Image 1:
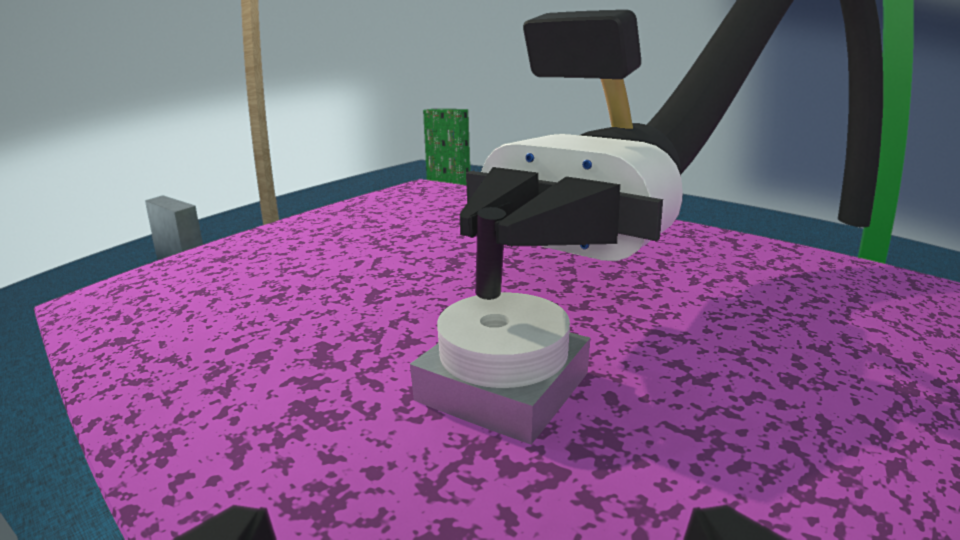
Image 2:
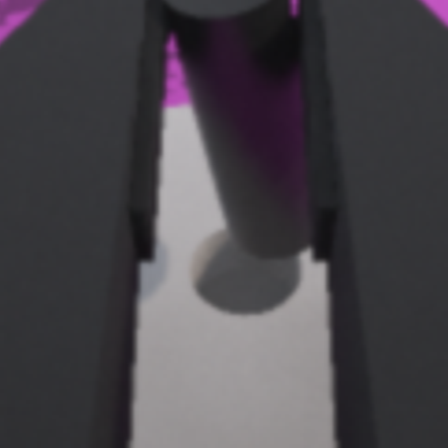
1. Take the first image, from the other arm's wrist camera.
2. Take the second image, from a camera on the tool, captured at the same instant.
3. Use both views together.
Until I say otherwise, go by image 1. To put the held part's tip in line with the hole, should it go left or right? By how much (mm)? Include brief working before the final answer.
Leading end at (488, 292), hole at (494, 320)
Gap along the axis ≈ 13.9 mm
Pushed straight in, it lands at (488, 318)
Its miss has a component of 5.9 px left
Scale that way ≈ 2.09 px/mm
Offset = 5.9 / 2.09 = 2.8 mm
=> 2.8 mm right
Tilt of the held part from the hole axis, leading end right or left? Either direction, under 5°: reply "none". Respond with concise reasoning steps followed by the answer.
Leading end at (488, 292)
30 mm back along its center line: (490, 235)
If it were straight, that would be at (486, 231)
The difference has a component of 3.9 px right
At about 2.25 px/mm, that's 3.9 / 2.25 = 1.7 mm
Its rear end leans asin(1.7 / 30) = 3° that way, so its leading end points left
=> none
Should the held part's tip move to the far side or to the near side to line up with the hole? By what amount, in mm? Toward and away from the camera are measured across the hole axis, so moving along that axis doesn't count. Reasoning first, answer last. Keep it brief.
Image 1: leading end at (488, 292), hole at (494, 320)
Image 2: leading end at (278, 219), hole at (245, 269)
Let g be the gap along the axis, d the offset away from image 1's camera, and s the offset to the right in image 1
s ≈ -2.8 mm
In image 1 it looks 13.3 mm out along the axis: 0.89 g + 0.46 d = 13.3
In image 2 it looks 6.4 mm out along the axis: 0.46 g - 0.68 d - 0.57 s = 6.4
Solving: g = 13.8 mm, d = 2.3 mm
=> 2.3 mm to the near side
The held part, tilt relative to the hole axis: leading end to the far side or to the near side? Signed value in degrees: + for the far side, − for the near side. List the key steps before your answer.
Leading end at (488, 292)
30 mm back along its center line: (490, 235)
If it were straight, that would be at (486, 231)
The difference has a component of 3.6 px to the near side
At about 0.7 px/mm, that's 3.6 / 0.7 = 5.1 mm
Its rear end leans asin(5.1 / 30) = 10° that way, so its leading end points to the far side
=> 10
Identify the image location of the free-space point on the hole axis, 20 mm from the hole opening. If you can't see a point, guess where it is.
(494, 282)
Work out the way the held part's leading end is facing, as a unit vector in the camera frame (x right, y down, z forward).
[-0.03, 0.85, 0.53]
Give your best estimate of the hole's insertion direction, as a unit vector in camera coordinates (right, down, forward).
[0.03, 0.93, 0.37]
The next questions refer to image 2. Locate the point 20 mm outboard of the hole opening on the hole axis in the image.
(247, 194)
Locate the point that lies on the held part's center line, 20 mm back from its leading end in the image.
(254, 116)
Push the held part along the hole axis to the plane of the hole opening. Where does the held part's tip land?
(274, 269)
